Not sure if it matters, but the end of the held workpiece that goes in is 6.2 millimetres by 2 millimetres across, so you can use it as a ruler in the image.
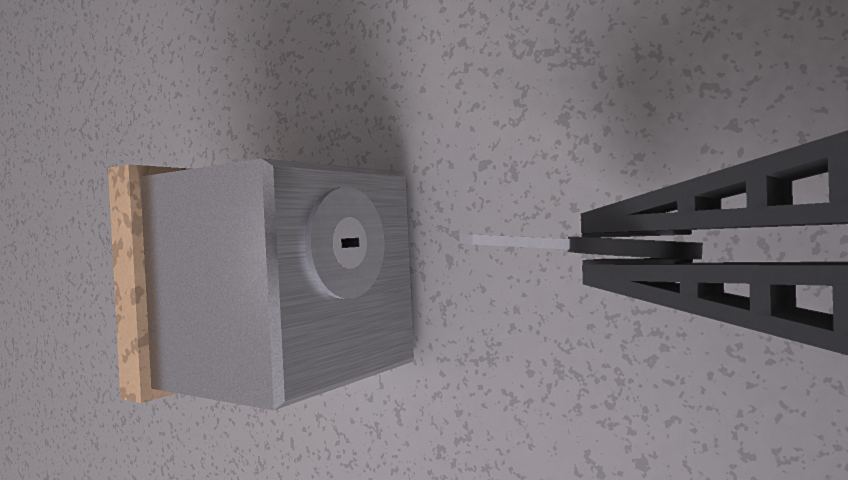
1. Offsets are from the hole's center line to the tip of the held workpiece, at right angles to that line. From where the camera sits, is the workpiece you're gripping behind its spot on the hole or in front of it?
In front
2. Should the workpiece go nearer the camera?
No
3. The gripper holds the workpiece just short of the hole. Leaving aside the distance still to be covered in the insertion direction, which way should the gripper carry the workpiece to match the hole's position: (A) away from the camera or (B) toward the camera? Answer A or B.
A
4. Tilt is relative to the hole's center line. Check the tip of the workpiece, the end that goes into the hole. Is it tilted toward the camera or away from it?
Toward the camera
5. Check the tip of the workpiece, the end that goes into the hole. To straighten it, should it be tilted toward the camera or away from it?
Away from it
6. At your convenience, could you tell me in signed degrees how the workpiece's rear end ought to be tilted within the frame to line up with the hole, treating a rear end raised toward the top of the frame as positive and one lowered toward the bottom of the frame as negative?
+5°
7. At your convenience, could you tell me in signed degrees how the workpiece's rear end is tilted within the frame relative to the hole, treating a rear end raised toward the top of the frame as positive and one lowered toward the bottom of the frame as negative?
-5°
